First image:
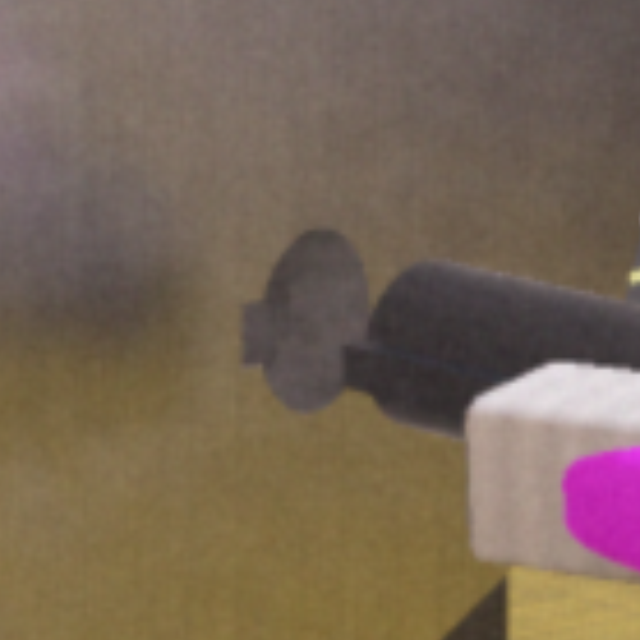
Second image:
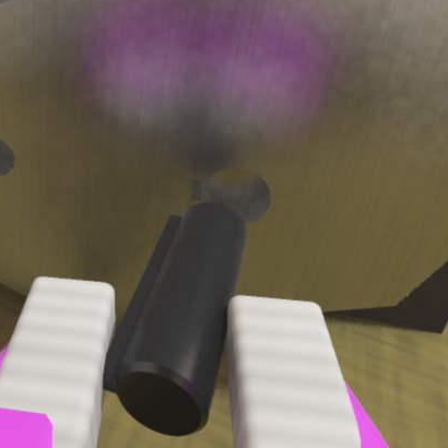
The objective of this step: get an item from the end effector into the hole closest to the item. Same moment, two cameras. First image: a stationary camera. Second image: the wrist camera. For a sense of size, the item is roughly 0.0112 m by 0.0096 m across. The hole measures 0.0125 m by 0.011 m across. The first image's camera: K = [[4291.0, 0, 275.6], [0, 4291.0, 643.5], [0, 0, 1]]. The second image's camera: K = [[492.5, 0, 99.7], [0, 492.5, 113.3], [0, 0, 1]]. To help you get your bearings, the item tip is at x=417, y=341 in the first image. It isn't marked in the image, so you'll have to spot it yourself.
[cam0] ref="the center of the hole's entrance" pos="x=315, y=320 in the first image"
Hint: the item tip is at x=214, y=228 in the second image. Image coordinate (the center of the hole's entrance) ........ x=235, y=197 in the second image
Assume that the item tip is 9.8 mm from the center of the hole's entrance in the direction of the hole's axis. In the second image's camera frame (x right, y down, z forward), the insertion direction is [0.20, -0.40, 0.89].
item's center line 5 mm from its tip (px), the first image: x=480, y=356
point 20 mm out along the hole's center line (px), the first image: x=602, y=361
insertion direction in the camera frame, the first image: [-0.80, -0.16, 0.58]
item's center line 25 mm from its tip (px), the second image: x=167, y=372
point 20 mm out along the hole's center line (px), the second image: x=242, y=285
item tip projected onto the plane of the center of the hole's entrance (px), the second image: x=213, y=191
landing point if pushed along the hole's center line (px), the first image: x=278, y=321
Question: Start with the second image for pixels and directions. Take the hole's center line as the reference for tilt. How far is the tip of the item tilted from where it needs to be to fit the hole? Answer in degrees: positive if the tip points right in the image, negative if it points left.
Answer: +11°
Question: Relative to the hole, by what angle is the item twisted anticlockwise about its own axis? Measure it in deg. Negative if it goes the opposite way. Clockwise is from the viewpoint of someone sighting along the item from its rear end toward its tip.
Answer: 5
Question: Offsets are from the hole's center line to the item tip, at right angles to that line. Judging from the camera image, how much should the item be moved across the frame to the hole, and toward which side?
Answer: 3.4 mm toward the right
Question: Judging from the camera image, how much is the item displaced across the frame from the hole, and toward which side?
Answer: 3.4 mm toward the left
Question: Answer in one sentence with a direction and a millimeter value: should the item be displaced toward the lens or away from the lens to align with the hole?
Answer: It should be displaced 1.2 mm away from the lens.
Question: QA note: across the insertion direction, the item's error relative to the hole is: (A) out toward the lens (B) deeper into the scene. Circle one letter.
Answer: A
